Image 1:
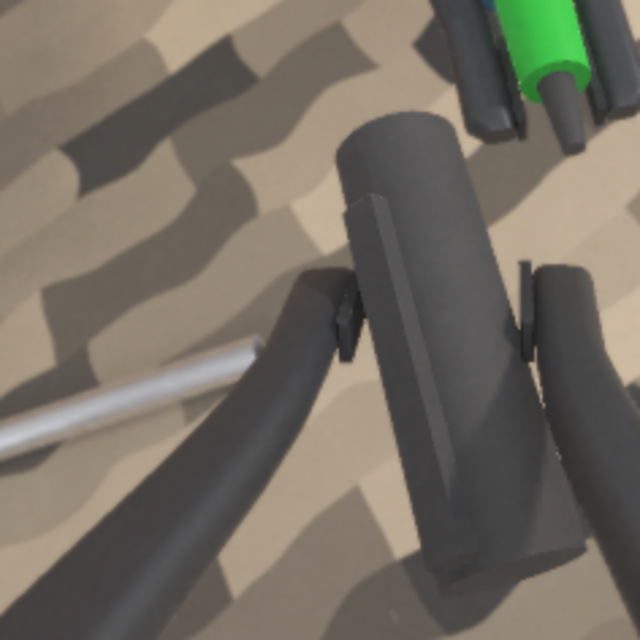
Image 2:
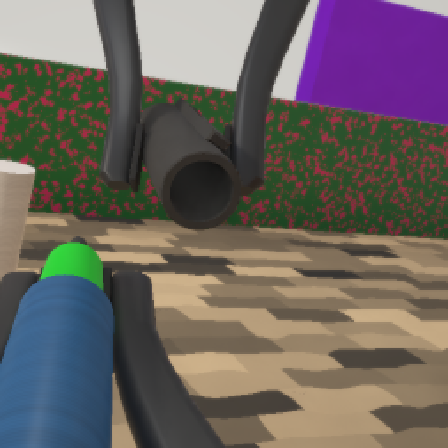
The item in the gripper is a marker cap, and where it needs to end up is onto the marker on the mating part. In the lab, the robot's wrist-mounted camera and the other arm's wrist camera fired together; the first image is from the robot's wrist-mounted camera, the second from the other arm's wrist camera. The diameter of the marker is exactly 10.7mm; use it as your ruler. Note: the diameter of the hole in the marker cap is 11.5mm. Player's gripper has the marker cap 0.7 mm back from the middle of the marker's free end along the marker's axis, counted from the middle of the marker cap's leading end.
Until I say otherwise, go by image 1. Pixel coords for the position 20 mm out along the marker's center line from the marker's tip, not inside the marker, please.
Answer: (613, 290)
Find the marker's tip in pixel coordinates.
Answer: (574, 149)
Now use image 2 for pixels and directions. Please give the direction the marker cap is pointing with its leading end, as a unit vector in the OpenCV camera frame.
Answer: [0.05, 0.31, -0.95]
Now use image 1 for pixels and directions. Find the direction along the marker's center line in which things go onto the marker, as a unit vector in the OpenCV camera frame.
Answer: [-0.19, -0.86, 0.47]
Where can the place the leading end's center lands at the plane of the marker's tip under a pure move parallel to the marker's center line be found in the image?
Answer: (395, 142)
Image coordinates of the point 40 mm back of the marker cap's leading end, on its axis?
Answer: (487, 475)
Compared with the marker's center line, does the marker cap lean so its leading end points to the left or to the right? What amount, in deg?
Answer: Left, 5°
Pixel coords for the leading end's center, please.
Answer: (396, 147)
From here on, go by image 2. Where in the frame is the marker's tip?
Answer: (78, 244)
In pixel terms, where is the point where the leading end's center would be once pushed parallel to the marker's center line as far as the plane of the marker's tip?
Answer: (202, 193)
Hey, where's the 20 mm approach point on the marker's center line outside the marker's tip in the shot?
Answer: (84, 208)
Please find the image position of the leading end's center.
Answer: (201, 192)
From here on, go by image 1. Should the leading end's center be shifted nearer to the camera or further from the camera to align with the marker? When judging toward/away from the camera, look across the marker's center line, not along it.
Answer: Further
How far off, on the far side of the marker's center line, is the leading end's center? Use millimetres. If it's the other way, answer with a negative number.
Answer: -11.4
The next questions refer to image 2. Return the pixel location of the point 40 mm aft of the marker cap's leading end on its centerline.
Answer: (167, 140)
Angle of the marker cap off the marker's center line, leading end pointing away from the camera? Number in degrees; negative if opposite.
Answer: 1
